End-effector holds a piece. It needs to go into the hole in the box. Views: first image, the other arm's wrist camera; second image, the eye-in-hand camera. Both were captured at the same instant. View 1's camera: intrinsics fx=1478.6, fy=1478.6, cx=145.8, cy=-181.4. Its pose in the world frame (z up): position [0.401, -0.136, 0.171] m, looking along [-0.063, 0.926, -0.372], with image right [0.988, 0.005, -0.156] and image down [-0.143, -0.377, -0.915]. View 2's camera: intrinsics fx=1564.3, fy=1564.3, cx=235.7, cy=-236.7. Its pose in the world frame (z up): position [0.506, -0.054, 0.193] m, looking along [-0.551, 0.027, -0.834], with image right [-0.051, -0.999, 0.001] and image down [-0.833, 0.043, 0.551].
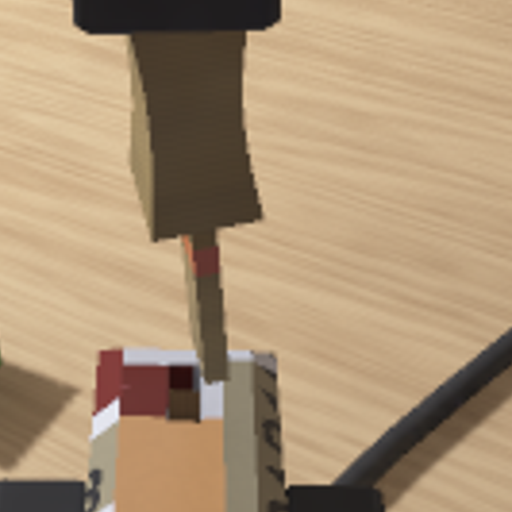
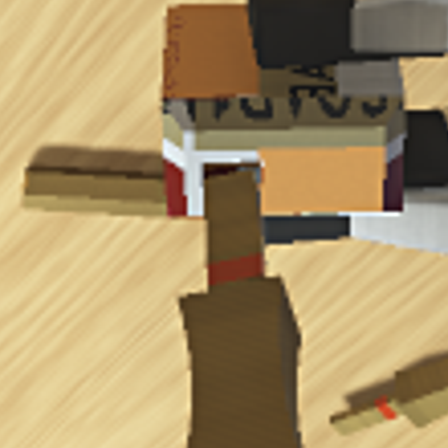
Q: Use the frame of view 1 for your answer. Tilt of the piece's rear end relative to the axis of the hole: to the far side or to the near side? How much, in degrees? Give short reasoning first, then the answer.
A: If it were straight, the piece would be seen about 47° from end-on
It's seen about 45° from end-on
Its rear end leans 47 - 45 = 2° to the near side, so its tip points to the far side
Answer: 2° to the near side
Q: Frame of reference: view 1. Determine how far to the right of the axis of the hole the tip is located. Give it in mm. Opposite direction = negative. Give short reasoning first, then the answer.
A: Tip at (210, 359), hole at (185, 392)
Gap along the axis ≈ 3.2 mm
Pushed straight in, it lands at (209, 392)
Its miss has a component of 24.2 px right
Scale that way ≈ 13.16 px/mm
Offset = 24.2 / 13.16 = 1.8 mm
Answer: 1.8
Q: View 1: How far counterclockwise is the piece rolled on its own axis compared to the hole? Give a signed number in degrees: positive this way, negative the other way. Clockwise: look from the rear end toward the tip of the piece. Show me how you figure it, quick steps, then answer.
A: Across its tip, its midline runs from (198, 361) to (222, 356)
Matched to the hole, that would run from (197, 359) to (222, 358)
So it's rolled about 12° counterclockwise
Answer: 12
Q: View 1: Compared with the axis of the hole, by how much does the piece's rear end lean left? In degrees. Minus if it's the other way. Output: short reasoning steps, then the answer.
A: Tip at (210, 359)
20 mm back along its center line: (190, 144)
If it were straight, that would be at (213, 136)
The difference has a component of 23.5 px left
At about 14.36 px/mm, that's 23.5 / 14.36 = 1.6 mm
Its rear end leans asin(1.6 / 20) = 5° that way, so its tip points right
Answer: 5
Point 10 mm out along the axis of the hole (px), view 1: (186, 287)
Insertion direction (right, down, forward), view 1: [0.00, 0.92, 0.39]
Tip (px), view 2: (230, 180)
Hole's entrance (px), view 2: (232, 173)
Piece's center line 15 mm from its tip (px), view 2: (239, 307)
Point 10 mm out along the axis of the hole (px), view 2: (232, 246)
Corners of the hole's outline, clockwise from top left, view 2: (202, 163), (261, 162), (261, 183), (203, 185)
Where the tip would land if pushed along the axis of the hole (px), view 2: (230, 158)
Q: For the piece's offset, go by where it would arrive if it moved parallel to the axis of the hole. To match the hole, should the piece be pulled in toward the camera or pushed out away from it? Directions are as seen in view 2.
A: Pushed out
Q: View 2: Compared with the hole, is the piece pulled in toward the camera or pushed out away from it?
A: Pulled in
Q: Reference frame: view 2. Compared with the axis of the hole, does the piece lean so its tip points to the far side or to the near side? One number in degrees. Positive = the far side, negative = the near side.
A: -5
